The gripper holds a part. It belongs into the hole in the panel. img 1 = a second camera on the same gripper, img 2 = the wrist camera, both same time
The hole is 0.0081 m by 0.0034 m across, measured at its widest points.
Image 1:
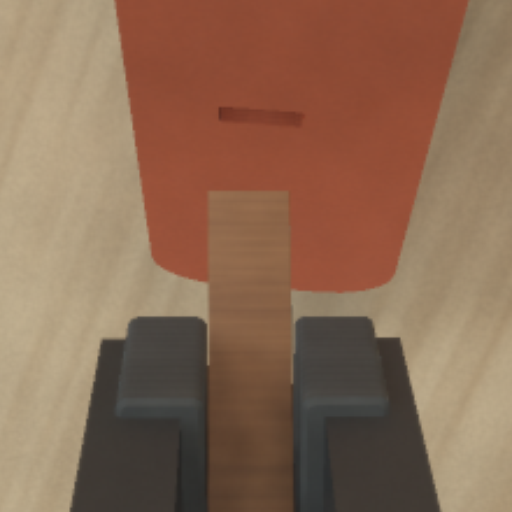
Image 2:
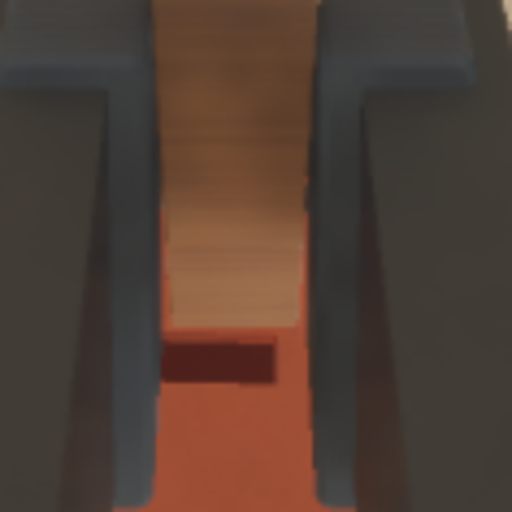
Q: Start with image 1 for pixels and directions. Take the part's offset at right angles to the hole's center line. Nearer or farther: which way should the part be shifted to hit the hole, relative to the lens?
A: Nearer

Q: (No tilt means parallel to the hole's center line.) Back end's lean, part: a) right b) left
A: a
